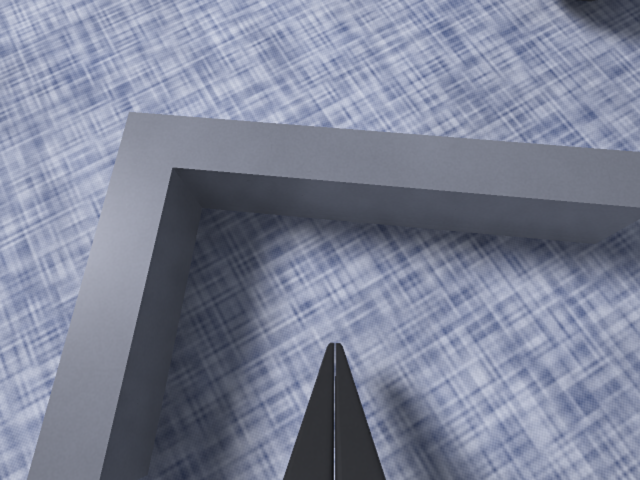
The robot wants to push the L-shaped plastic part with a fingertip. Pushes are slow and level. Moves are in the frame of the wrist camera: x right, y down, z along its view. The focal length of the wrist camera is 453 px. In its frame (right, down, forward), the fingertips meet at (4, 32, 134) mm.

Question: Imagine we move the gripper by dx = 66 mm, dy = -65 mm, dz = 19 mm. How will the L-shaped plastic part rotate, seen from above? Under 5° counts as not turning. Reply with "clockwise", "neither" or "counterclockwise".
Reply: counterclockwise

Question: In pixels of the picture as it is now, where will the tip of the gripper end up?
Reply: (527, 144)

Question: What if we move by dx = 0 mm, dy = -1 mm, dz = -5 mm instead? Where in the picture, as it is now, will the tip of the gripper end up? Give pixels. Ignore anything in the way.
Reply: (335, 350)

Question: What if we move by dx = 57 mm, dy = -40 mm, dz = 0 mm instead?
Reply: (528, 213)
